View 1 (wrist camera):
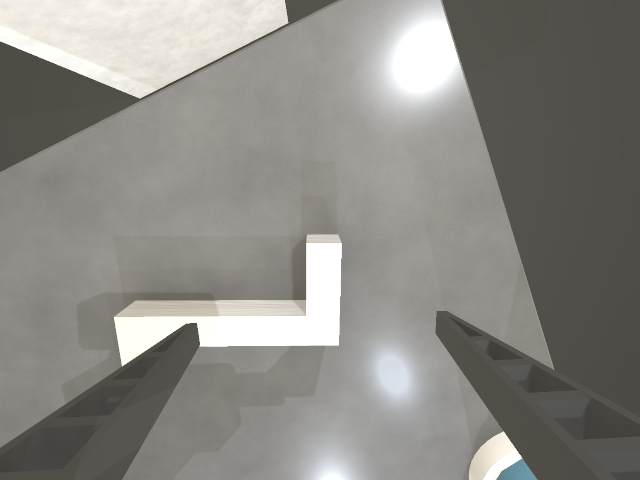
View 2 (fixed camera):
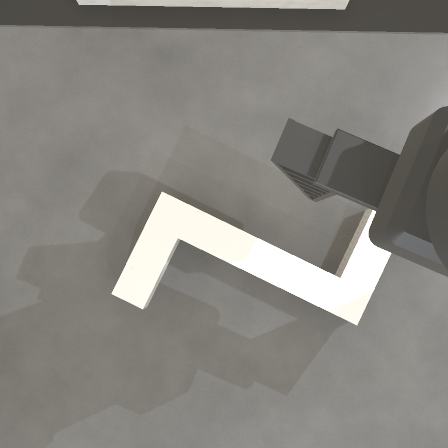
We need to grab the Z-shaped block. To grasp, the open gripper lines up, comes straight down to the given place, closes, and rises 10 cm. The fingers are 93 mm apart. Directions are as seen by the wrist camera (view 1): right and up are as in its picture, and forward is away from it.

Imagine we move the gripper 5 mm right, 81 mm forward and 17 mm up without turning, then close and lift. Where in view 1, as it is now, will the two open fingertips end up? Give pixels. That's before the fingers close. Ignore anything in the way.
[256, 268] and [396, 262]

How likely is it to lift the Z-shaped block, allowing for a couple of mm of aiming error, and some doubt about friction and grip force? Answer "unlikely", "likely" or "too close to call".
likely

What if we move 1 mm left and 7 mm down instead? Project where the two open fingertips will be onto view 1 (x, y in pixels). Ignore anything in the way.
[196, 350] and [434, 338]

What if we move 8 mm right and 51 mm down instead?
[219, 464] and [456, 451]

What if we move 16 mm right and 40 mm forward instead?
[260, 309] and [437, 301]

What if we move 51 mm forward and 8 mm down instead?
[235, 319] and [401, 311]

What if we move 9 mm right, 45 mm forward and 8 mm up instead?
[248, 292] and [419, 284]

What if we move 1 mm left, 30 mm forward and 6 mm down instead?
[222, 327] and [411, 318]

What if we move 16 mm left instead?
[158, 333] and [396, 321]

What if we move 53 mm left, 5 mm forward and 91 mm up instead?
[72, 106] and [302, 98]
